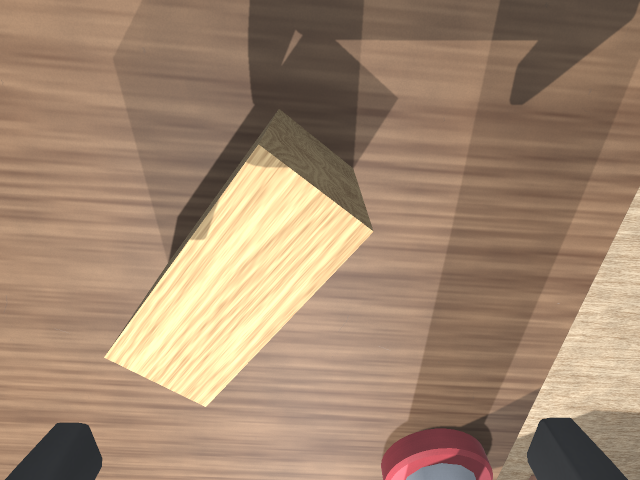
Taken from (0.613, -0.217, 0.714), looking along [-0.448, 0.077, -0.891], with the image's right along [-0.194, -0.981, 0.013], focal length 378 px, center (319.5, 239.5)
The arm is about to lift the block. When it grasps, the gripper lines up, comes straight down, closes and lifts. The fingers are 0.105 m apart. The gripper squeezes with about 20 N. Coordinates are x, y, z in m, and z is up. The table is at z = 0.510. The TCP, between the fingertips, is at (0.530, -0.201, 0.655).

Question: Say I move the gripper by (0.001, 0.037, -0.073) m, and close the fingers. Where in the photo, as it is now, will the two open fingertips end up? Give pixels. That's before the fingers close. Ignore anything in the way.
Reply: (102, 290) and (352, 288)

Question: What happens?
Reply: It's held firmly, and lifts cleanly.
